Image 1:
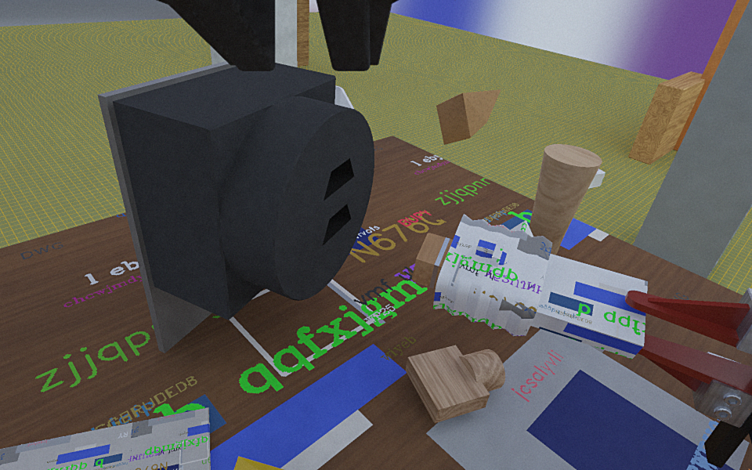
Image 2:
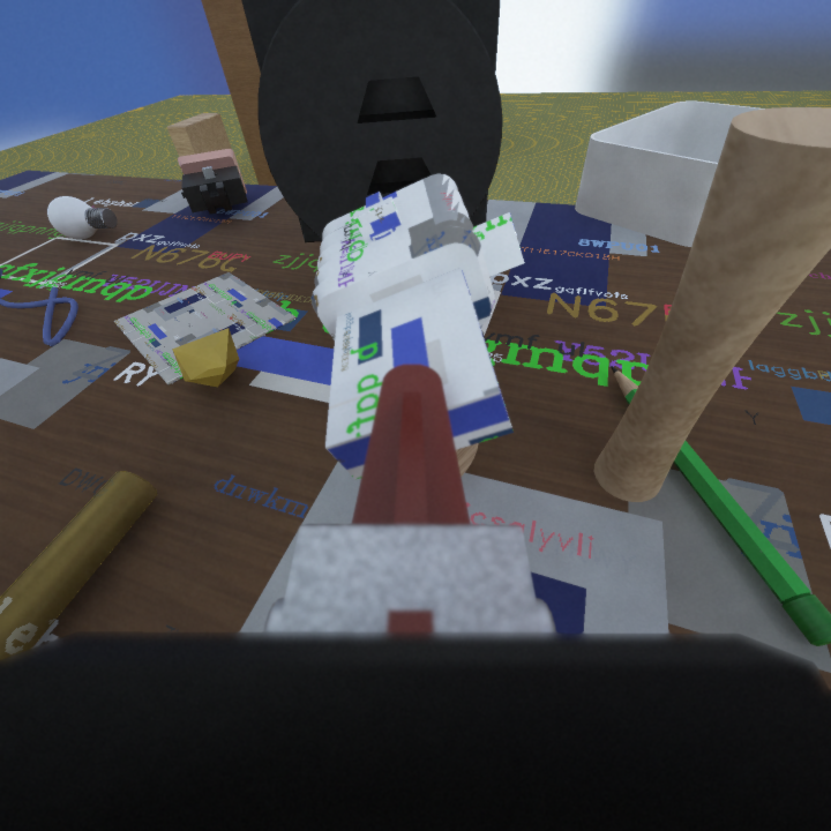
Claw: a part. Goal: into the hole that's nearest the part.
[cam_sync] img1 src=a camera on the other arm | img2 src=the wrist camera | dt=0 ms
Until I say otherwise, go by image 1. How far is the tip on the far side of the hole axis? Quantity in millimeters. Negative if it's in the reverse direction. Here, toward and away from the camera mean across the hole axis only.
-2
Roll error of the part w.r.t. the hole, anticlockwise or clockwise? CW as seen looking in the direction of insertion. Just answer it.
anticlockwise
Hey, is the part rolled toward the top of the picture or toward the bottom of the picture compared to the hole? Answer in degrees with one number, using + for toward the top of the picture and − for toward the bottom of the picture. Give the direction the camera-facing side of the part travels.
-18
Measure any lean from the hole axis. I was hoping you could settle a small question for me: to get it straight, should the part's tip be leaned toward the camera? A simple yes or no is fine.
No
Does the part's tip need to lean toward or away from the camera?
It needs to lean away from the camera.
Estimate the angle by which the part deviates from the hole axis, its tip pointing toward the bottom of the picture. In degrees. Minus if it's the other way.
2
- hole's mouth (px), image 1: (337, 221)
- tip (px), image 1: (421, 252)
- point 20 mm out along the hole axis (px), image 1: (371, 232)
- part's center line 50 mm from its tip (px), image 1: (522, 283)
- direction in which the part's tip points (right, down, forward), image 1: [-0.92, -0.28, 0.28]
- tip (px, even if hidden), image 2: (395, 222)
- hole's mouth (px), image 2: (401, 176)
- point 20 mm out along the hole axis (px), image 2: (401, 192)
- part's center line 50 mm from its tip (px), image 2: (404, 296)
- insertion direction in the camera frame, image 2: [-0.02, -0.73, 0.68]
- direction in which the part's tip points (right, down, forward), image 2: [-0.08, -0.73, 0.68]
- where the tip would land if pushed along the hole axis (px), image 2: (396, 176)
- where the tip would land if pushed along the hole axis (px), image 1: (336, 223)
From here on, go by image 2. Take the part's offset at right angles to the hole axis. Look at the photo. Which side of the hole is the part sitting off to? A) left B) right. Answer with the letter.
A
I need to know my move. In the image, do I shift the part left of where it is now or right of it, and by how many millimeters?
Right of it, 2 mm
